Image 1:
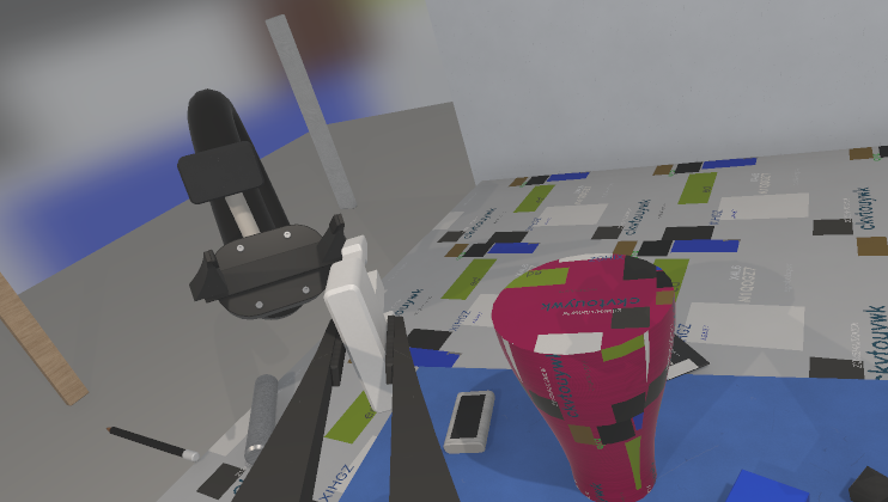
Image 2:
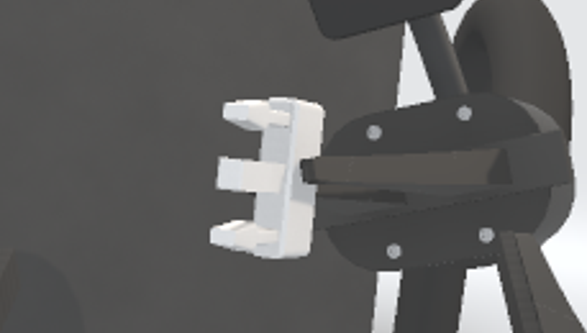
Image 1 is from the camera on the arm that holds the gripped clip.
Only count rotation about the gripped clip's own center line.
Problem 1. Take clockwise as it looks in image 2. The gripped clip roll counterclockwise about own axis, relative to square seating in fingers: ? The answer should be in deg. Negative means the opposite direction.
-16
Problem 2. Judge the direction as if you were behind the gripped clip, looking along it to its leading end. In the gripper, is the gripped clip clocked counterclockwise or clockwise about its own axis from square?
Counterclockwise
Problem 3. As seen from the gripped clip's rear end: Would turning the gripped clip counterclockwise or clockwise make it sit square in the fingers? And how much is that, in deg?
Clockwise, 16°
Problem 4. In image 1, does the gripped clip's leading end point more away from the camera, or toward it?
Away
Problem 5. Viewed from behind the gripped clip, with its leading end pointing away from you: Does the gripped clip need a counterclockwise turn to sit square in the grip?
No
